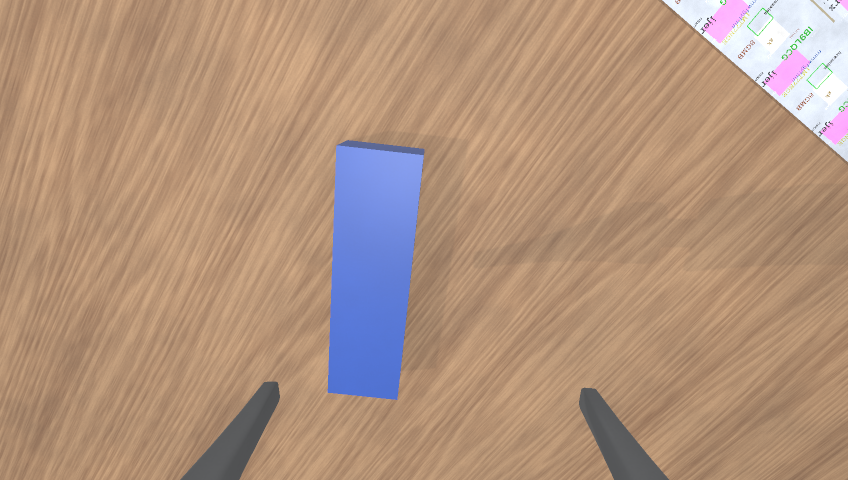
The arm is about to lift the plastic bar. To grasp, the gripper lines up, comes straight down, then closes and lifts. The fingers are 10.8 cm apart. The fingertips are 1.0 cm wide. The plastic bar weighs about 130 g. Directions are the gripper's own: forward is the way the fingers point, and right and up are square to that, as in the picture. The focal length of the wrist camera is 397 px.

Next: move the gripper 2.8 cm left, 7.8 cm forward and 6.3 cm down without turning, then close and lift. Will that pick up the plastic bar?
No

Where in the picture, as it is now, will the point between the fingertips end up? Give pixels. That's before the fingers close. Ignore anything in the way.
(382, 388)

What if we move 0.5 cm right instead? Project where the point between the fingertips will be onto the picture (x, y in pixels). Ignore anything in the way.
(443, 393)

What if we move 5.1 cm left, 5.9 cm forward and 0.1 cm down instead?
(327, 311)
